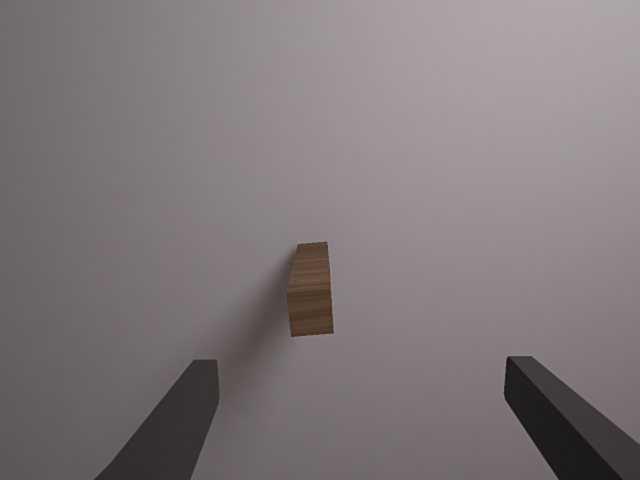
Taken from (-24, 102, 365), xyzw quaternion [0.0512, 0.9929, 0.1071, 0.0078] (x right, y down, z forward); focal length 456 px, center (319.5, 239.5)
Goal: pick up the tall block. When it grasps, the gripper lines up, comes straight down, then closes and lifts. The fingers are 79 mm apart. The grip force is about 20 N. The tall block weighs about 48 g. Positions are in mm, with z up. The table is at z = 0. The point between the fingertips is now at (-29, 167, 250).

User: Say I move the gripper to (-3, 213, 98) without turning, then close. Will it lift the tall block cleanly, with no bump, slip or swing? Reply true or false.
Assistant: true

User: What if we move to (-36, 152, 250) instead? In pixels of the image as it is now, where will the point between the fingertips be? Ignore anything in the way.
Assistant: (383, 327)

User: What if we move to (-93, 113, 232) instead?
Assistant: (565, 153)

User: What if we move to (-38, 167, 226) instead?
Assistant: (383, 338)

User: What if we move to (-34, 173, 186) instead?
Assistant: (362, 313)
